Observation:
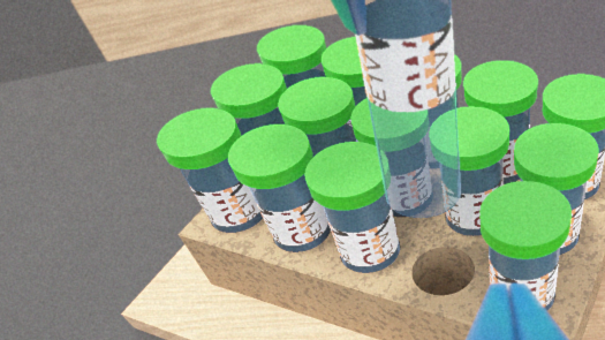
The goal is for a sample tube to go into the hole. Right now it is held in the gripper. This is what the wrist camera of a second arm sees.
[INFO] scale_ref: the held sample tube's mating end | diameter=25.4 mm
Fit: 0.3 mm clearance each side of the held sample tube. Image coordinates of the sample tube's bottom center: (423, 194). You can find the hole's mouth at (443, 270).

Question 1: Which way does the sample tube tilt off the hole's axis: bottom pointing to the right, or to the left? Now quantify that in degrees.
2 deg left
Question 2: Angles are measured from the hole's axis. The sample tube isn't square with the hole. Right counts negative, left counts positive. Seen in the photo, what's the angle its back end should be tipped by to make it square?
2°
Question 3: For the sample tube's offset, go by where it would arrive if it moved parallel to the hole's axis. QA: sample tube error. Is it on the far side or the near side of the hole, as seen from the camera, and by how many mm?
Near side, 5.8 mm
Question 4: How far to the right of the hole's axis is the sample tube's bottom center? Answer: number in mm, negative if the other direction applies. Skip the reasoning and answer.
-3.1
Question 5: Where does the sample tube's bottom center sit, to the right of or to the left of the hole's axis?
left
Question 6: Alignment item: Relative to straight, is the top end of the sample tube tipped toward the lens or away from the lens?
The top end is tipped 3° away from the lens.
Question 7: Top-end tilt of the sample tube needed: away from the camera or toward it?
The top end needs tilting 3° toward the camera.
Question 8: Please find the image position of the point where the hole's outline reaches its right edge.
(474, 265)
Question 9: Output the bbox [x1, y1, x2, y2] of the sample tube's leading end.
[390, 173, 457, 217]
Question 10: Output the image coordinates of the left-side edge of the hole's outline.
(411, 274)
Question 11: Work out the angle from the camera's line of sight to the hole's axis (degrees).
40
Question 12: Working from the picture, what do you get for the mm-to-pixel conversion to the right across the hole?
2.4
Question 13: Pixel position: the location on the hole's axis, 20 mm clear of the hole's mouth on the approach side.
(438, 236)
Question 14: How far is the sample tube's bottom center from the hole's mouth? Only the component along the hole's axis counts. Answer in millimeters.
47.2 mm
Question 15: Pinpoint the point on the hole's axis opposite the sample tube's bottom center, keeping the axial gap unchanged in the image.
(431, 182)
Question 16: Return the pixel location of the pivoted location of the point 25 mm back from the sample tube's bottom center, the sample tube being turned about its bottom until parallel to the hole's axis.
(414, 132)
